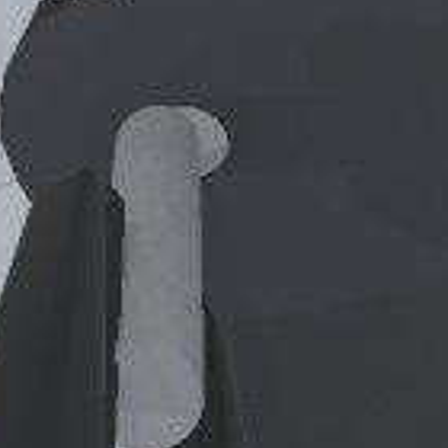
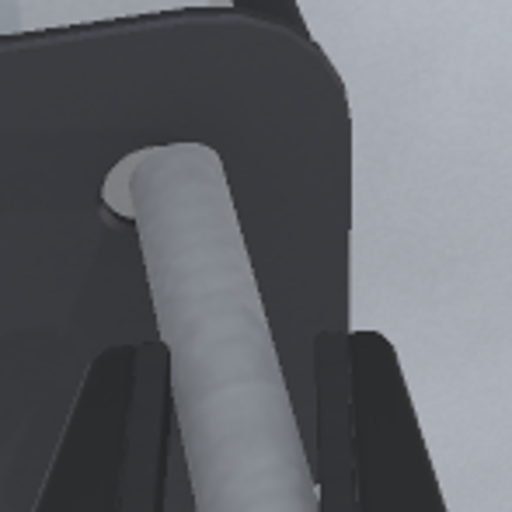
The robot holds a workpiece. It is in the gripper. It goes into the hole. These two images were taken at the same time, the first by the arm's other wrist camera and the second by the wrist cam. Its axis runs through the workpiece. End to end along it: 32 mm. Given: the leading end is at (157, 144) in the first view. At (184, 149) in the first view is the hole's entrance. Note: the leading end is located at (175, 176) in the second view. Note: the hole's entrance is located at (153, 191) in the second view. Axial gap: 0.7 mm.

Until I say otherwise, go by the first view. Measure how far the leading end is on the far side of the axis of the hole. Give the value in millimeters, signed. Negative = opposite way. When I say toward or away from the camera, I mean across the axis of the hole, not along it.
0
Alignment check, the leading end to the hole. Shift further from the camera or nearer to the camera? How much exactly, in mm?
0 mm
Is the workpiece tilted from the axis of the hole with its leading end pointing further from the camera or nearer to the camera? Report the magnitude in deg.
Further, 7 deg
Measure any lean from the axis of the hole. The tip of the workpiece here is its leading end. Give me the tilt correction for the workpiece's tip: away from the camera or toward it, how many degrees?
Toward the camera, 7°
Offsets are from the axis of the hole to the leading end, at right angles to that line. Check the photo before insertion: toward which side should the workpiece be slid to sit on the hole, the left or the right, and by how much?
The right, 2 mm
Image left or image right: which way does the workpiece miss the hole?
Image left
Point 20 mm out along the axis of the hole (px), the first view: (150, 310)
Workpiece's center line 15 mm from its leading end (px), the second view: (216, 340)
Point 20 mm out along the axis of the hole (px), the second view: (196, 391)
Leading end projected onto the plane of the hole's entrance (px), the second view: (174, 170)
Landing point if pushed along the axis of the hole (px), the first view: (159, 140)
